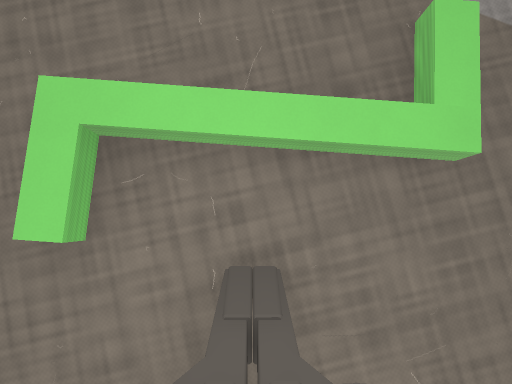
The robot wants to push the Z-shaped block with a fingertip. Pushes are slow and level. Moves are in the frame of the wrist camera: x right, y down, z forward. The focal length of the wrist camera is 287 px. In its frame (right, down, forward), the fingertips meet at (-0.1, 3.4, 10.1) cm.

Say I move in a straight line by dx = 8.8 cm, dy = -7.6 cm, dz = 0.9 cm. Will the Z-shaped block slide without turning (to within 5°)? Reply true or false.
false
